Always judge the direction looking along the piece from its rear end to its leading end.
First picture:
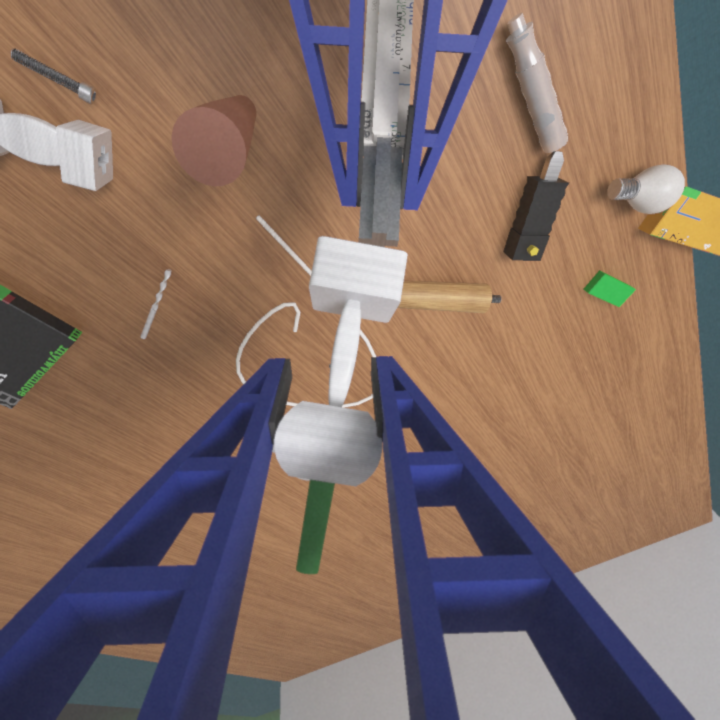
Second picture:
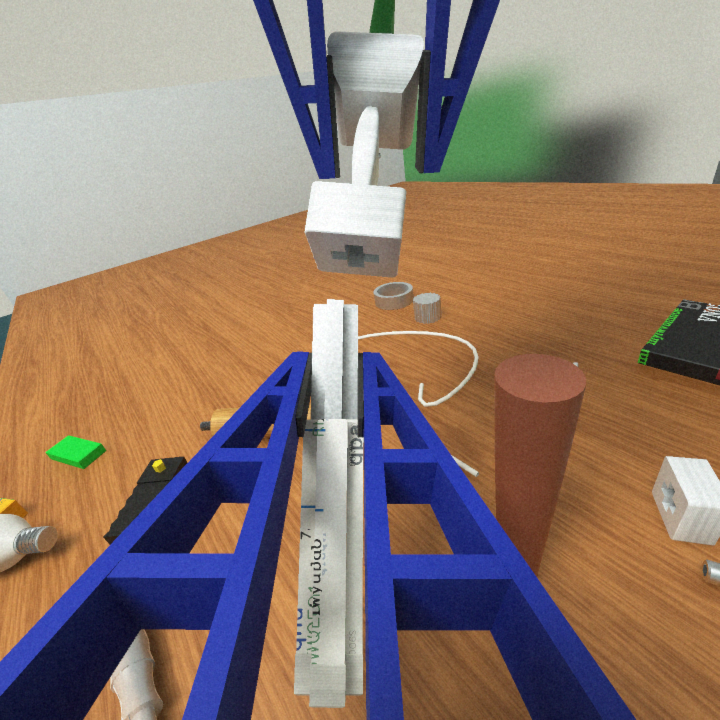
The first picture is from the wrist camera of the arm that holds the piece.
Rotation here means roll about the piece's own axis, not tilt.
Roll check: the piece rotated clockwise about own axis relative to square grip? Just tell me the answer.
yes
